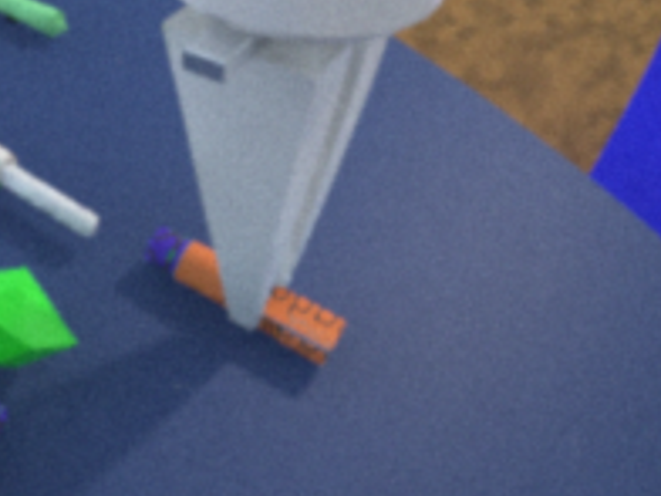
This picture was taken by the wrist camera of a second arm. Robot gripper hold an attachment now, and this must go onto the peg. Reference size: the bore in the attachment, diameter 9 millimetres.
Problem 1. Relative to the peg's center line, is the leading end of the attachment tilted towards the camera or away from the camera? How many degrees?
Towards, 3 deg
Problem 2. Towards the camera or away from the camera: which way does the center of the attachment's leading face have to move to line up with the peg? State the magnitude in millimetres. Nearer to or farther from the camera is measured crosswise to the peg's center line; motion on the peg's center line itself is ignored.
Can't tell exactly from this view: probably between 13.0 mm towards and 1.0 mm away. A closer look or another angle would help.
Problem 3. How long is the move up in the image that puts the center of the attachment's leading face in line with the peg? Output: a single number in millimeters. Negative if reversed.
-7.3
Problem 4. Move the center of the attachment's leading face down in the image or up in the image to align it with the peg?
Down
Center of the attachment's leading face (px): [155, 243]
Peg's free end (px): [94, 228]
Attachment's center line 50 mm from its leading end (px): [276, 310]
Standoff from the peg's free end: 20.3 mm
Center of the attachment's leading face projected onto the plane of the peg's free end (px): [110, 215]
